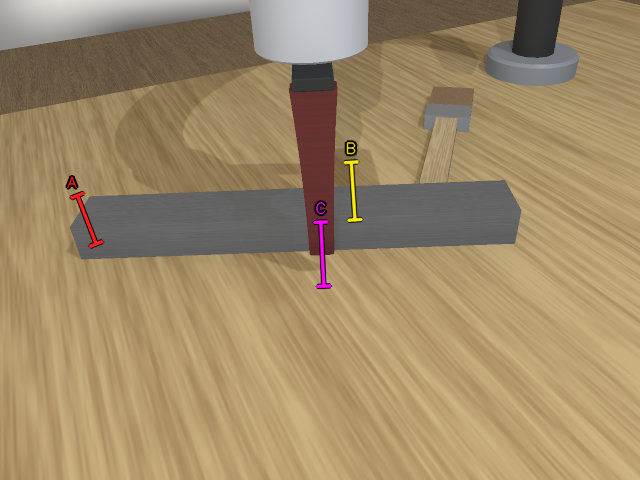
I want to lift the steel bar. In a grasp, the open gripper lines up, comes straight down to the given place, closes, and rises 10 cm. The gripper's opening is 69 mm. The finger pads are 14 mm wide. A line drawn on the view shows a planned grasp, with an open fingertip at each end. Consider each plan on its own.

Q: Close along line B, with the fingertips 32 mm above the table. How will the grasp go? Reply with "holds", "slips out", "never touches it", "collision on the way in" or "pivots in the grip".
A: never touches it

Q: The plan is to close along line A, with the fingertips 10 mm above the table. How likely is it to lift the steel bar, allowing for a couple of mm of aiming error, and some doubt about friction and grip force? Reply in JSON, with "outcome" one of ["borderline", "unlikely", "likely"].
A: {"outcome": "unlikely"}
